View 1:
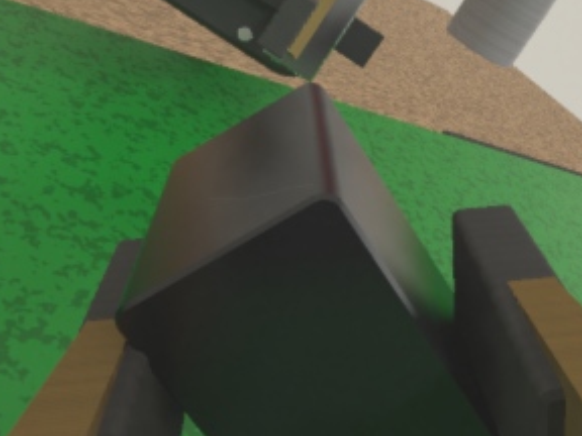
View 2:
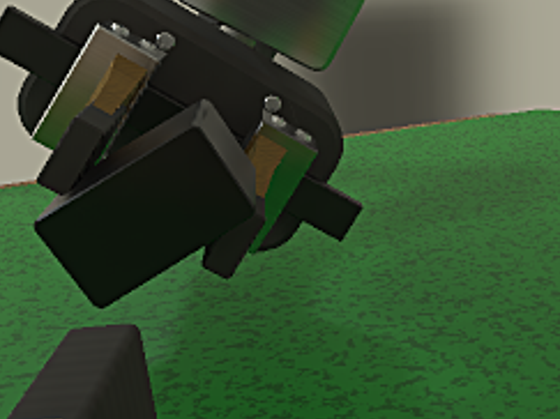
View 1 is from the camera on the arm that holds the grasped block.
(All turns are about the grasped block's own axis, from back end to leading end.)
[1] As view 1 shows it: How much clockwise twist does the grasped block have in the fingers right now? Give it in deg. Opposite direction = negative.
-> -27

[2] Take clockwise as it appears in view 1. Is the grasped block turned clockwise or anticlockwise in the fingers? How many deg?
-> 27° anticlockwise

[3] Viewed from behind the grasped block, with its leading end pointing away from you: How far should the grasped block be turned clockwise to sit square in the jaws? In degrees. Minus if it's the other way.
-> 27

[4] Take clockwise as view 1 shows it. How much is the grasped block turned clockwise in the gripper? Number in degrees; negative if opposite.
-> -27
